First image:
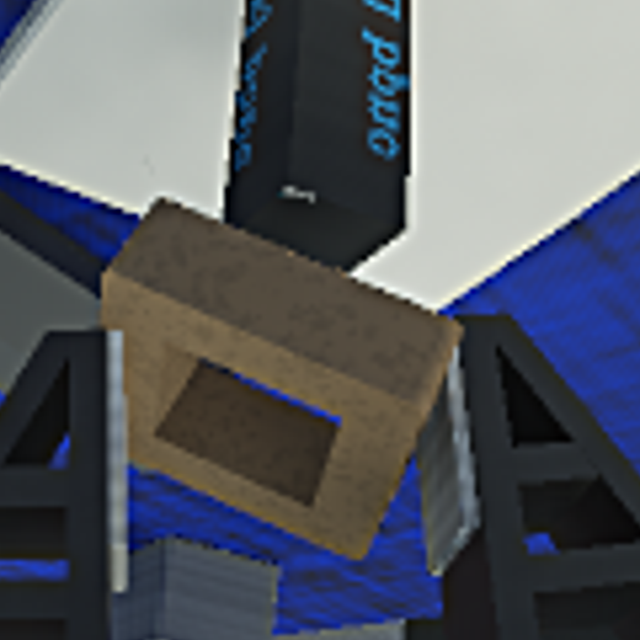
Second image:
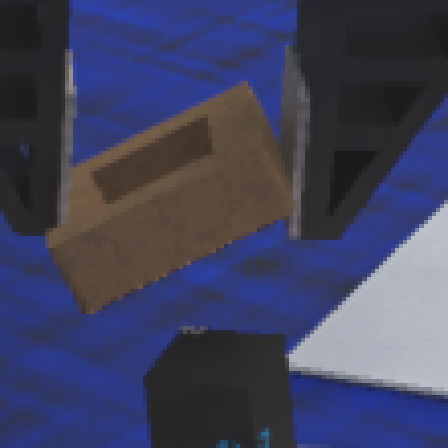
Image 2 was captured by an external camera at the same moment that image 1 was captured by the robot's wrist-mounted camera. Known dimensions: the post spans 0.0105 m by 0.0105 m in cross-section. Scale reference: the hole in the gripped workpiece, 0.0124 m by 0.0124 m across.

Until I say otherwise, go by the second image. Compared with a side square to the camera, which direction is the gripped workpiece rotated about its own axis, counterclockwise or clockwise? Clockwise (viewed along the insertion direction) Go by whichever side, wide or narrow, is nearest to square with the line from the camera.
clockwise
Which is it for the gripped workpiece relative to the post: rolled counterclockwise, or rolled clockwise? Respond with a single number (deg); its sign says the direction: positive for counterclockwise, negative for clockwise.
26
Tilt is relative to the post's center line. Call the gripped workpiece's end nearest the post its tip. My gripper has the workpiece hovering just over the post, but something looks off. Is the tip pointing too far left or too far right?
Too far right.
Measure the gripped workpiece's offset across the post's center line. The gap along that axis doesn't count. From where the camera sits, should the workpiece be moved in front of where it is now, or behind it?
in front
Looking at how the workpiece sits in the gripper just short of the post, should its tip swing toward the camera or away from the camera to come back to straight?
Its tip should swing 7° away from the camera.
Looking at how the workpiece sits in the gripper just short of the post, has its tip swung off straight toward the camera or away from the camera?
Its tip has swung 7° toward the camera.
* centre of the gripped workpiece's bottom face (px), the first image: [286, 349]
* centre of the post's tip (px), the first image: [311, 238]
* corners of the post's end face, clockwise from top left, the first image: [218, 245], [287, 185], [407, 230], [332, 285]
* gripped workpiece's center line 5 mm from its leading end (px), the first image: [256, 403]
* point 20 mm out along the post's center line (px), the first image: [290, 483]
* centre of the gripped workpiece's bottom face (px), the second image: [185, 228]
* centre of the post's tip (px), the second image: [214, 356]
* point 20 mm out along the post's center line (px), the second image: [194, 162]
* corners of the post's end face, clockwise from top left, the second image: [182, 326], [285, 335], [248, 387], [142, 377]
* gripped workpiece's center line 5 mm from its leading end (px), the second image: [161, 183]
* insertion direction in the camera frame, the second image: [0.08, 0.93, 0.35]
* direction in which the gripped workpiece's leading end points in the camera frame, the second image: [0.44, 0.87, 0.24]
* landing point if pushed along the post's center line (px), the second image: [196, 339]
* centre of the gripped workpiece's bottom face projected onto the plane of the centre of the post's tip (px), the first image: [298, 209]
